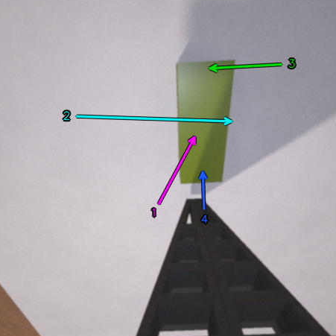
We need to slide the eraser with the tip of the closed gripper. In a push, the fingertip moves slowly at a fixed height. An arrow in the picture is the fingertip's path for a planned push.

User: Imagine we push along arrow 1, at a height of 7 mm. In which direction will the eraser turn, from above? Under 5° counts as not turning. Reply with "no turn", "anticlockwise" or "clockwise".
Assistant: anticlockwise
